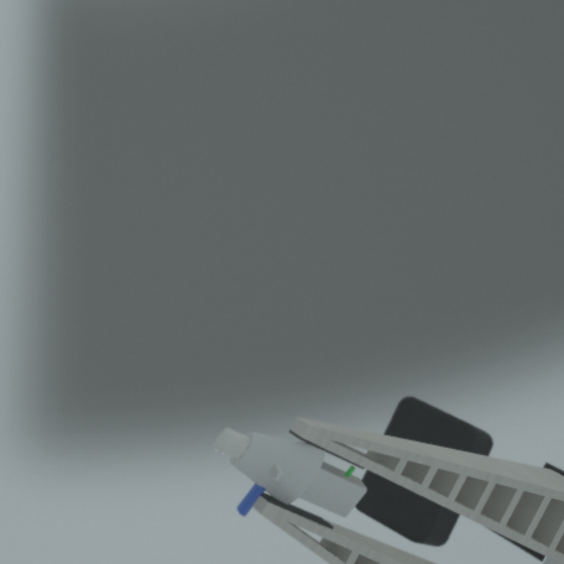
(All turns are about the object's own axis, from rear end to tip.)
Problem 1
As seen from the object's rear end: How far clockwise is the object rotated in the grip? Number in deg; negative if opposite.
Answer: -15
